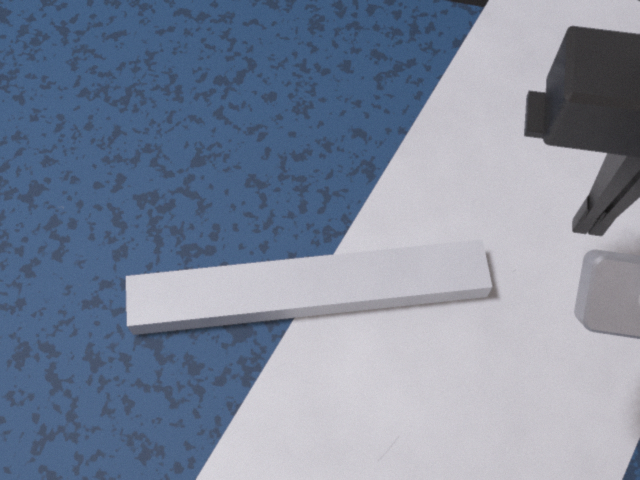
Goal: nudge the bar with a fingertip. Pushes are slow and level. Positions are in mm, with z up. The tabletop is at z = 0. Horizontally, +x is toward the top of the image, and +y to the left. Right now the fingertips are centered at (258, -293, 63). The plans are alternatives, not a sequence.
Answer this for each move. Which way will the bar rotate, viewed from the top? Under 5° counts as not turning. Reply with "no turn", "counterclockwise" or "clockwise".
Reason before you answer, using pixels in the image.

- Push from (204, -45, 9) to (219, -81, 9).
Center of mass: (308, 286)
Path: (178, 342) to (235, 318)
Looking along the push, its line passes 1 mm right of the center of mass.
That leaves almost no lever to turn it.
Answer: no turn

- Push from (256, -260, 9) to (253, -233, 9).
Center of mass: (308, 286)
Path: (514, 265) to (472, 269)
The line of the push goes through the center of mass.
That leaves almost no lever to turn it.
Answer: no turn

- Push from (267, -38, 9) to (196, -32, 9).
Center of mass: (308, 286)
Path: (174, 249) to (156, 355)
Looking along the push, its line passes 90 mm right of the center of mass.
Pushing on the right turns it counterclockwise.
Answer: counterclockwise

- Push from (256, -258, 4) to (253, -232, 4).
Center of mass: (308, 286)
Path: (509, 266) to (469, 271)
Looking along the push, its line passes 1 mm left of the center of mass.
That leaves almost no lever to turn it.
Answer: no turn
